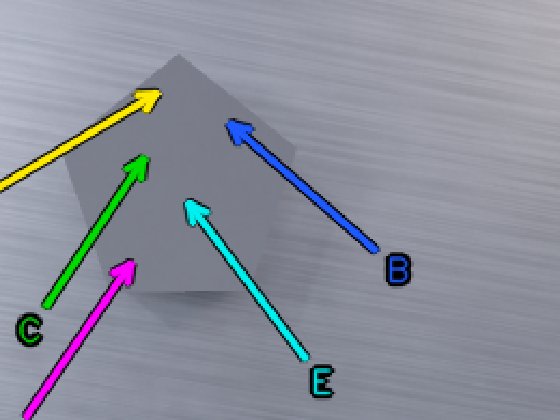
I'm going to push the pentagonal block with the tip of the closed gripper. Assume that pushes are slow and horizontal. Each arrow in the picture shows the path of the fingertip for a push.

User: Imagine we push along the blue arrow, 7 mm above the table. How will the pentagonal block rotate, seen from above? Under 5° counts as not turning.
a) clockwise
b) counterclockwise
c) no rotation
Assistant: b
